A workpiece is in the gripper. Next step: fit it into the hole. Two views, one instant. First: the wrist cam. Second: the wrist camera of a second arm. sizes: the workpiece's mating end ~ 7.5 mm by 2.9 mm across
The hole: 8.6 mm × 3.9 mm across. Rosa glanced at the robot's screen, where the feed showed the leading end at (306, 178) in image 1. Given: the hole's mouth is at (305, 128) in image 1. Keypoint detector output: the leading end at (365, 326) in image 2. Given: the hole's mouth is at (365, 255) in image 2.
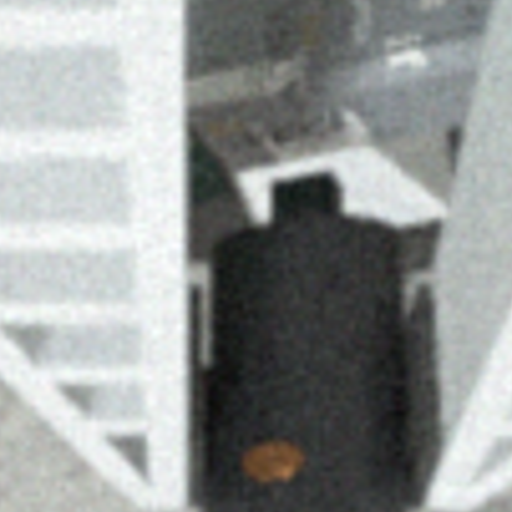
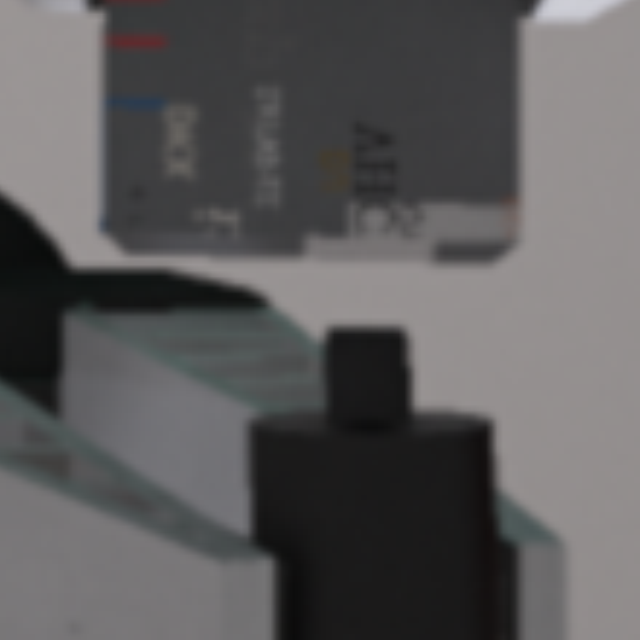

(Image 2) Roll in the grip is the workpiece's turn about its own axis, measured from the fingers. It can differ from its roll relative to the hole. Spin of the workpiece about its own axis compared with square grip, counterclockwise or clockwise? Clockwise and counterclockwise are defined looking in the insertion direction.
Counterclockwise

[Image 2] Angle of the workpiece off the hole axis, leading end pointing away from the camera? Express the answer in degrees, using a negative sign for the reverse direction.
0

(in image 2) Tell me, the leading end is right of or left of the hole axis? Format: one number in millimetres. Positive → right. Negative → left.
0

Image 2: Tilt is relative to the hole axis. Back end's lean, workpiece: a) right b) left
a

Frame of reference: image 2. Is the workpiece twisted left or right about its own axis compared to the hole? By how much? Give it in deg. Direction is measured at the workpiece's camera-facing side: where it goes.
Can't tell exactly from this view: probably between 25 deg left and 3 deg right. I'd look again from closer, or from another side.
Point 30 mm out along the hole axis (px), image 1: (313, 386)
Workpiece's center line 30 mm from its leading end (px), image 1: (302, 445)
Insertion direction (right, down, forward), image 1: [0.03, -0.91, 0.41]
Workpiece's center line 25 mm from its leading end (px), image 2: (377, 621)
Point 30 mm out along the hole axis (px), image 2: (365, 607)
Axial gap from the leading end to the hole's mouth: 6 mm
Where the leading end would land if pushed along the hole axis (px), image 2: (365, 255)
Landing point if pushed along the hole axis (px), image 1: (305, 128)
